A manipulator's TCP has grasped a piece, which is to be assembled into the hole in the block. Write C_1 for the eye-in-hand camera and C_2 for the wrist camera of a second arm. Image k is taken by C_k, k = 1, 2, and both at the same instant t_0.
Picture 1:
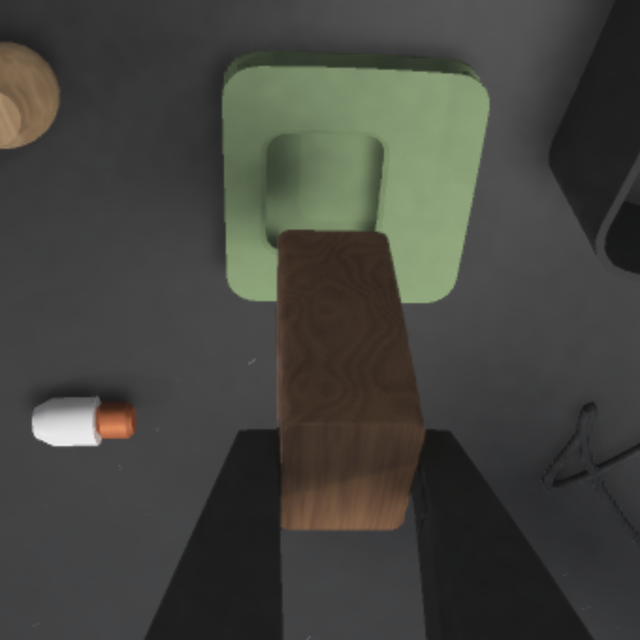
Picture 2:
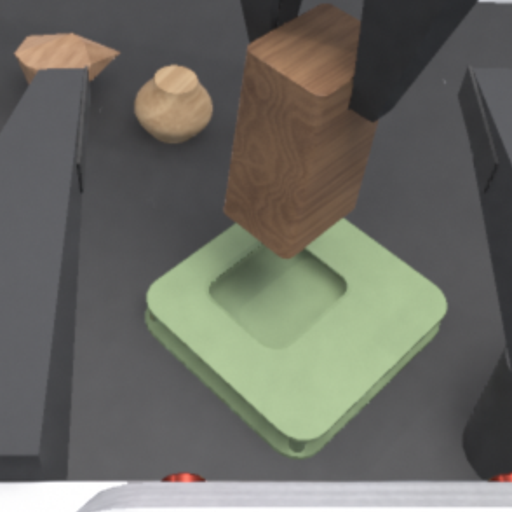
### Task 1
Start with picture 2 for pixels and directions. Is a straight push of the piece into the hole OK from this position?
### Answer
Yes. It's lined up and straight, so guide it straight in.
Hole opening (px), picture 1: [323, 196]
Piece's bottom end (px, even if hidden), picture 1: [329, 285]
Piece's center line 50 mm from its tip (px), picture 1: [343, 435]
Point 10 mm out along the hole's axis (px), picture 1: [325, 215]
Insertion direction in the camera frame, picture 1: [0.00, -0.76, 0.64]
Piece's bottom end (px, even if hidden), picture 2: [289, 208]
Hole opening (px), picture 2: [279, 285]
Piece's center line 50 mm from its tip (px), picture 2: [316, 82]
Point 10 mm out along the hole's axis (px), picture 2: [283, 266]
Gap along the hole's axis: 38.8 mm
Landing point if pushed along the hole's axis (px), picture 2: [272, 288]
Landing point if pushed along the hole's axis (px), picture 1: [320, 203]

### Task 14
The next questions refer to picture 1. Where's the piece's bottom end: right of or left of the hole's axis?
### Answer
Left
